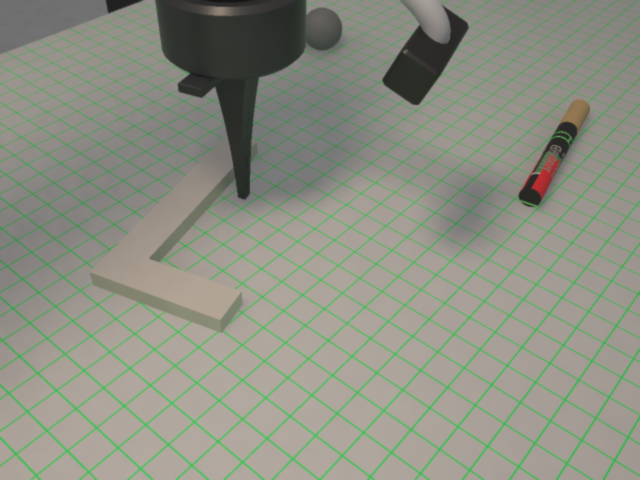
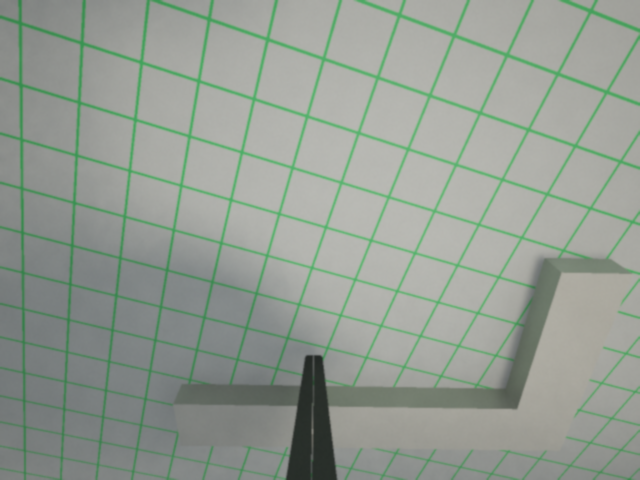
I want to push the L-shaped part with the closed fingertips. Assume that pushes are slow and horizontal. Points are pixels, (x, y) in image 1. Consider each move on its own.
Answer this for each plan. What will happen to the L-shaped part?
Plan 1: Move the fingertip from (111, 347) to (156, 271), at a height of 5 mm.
It slides along with almost no turn.
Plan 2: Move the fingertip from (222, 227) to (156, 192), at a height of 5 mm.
It slides, and turns counterclockwise by about 20° (seen from above).
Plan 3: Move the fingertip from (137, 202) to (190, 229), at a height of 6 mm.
It slides along with almost no turn.
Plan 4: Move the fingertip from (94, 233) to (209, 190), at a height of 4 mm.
It slides, and turns clockwise by about 15° (seen from above).
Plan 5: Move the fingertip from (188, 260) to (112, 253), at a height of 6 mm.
It slides, and turns clockwise by about 15° (seen from above).
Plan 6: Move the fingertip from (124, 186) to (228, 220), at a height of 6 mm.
It slides, and turns clockwise by about 25° (seen from above).
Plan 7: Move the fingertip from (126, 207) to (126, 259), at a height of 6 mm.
It slides, and turns counterclockwise by about 5° (seen from above).
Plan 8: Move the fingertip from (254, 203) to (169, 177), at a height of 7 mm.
It slides, and turns counterclockwise by about 25° (seen from above).
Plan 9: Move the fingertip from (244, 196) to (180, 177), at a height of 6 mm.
It slides, and turns counterclockwise by about 20° (seen from above).
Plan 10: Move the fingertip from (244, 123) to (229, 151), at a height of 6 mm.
It slides along with almost no turn.
